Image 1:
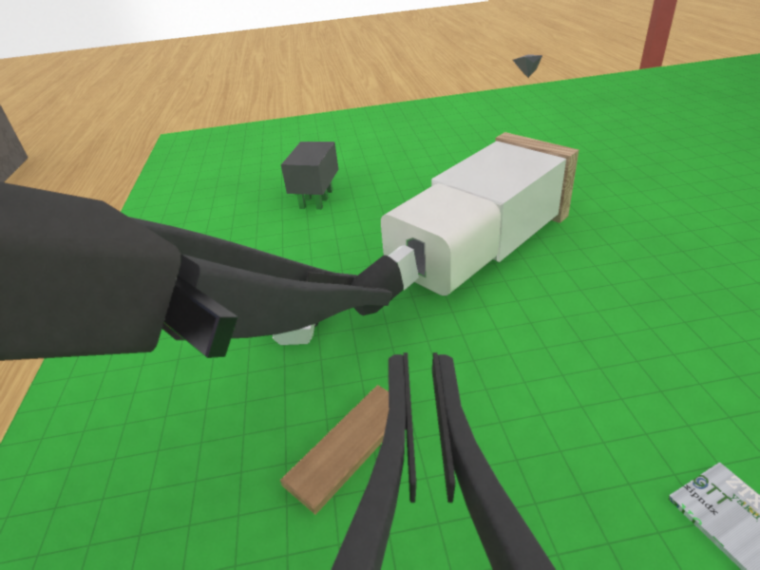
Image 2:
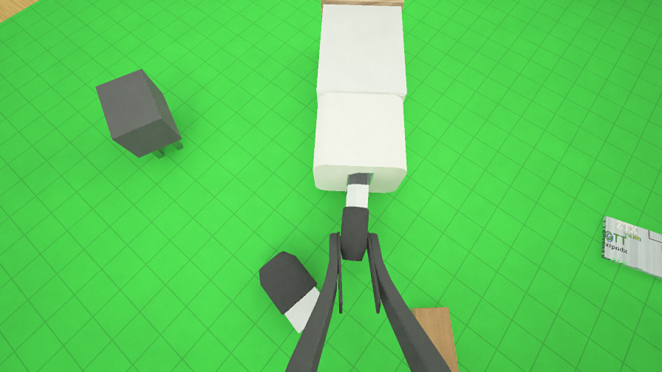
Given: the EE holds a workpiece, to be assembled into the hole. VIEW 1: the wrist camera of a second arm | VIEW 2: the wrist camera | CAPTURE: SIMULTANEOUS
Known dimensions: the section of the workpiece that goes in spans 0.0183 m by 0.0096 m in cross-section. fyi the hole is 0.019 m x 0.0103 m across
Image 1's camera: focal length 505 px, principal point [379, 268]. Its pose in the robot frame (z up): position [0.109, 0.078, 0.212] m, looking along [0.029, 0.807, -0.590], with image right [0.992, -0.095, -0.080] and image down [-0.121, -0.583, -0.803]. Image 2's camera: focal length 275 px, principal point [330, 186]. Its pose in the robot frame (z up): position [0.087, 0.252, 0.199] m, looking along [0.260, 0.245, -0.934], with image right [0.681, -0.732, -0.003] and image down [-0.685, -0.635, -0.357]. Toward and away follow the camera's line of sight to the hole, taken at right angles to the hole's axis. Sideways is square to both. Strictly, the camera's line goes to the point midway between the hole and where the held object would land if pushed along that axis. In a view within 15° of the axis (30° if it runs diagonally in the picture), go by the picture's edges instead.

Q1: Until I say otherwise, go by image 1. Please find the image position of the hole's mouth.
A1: [415, 256]

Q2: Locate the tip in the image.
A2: [409, 259]

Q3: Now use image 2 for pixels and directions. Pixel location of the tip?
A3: [357, 188]

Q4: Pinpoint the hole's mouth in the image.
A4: [359, 180]

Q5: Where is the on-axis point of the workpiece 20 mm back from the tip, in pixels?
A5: [354, 228]

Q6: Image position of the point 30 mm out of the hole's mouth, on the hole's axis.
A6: [358, 240]

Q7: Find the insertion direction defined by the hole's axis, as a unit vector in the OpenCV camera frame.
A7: [0.05, -0.93, 0.36]

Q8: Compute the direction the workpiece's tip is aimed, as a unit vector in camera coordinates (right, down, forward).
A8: [0.09, -0.97, 0.21]

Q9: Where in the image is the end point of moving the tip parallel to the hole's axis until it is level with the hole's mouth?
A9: [357, 180]

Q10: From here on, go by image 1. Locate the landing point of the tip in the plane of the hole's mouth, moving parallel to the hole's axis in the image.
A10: [414, 256]

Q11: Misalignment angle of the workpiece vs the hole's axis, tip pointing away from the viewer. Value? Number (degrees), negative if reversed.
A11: -8

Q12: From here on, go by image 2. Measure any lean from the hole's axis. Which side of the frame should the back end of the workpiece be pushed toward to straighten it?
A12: Right
